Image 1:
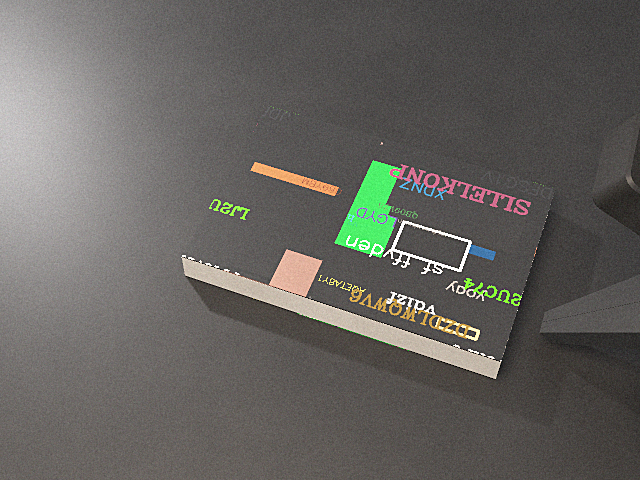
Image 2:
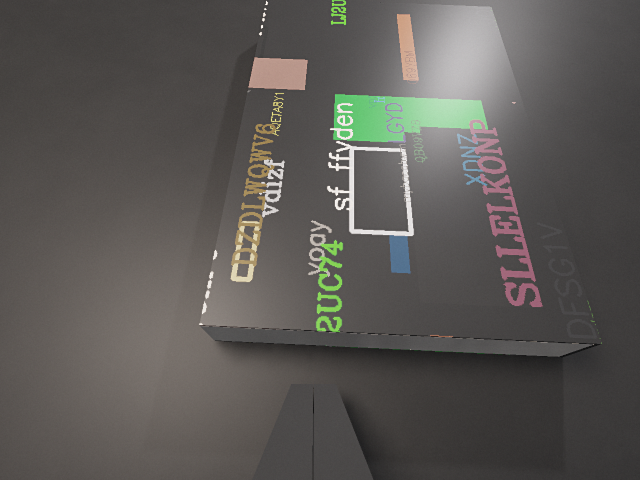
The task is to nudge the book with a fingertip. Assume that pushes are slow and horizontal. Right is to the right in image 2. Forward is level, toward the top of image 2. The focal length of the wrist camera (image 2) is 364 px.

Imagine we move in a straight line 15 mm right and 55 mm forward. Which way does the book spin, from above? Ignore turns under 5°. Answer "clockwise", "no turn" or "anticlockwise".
no turn

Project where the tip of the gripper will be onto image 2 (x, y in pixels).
(354, 241)

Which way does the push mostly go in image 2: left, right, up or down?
up

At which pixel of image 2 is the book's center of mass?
(382, 138)

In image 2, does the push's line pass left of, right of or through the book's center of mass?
Through it
